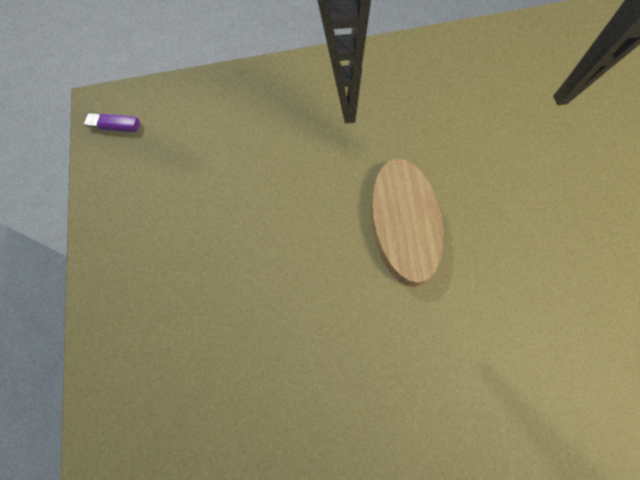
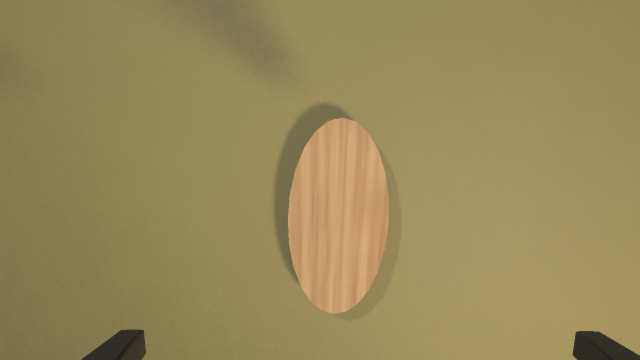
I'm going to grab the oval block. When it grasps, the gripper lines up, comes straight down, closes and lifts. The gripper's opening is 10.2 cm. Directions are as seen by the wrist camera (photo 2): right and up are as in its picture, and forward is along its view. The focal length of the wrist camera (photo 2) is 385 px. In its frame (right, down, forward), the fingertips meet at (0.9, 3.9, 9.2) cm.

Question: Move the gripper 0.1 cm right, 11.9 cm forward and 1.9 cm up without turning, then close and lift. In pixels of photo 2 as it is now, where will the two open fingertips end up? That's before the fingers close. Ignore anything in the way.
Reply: (245, 215) and (431, 215)

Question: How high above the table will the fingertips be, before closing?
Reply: 0.6 cm

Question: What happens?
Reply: It's held firmly, and lifts cleanly.
